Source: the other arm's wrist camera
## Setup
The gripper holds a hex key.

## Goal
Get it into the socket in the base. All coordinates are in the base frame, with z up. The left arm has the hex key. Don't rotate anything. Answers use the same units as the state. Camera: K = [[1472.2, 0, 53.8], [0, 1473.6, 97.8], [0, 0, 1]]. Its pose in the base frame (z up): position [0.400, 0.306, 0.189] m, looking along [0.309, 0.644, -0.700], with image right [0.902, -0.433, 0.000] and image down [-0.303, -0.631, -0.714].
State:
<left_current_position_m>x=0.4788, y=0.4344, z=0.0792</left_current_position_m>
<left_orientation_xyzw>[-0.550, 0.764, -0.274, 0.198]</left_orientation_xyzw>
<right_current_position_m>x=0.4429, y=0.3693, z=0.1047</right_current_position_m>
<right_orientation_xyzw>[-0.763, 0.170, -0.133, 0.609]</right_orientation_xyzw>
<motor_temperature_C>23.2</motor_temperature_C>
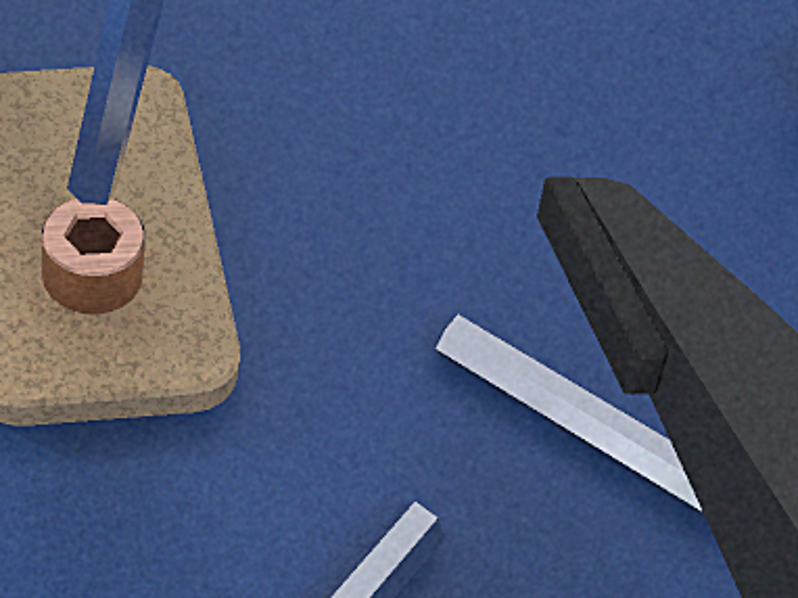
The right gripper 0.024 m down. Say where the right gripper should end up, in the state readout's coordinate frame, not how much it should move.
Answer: x=0.4429, y=0.3693, z=0.0807
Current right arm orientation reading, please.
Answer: [-0.763, 0.170, -0.133, 0.609]
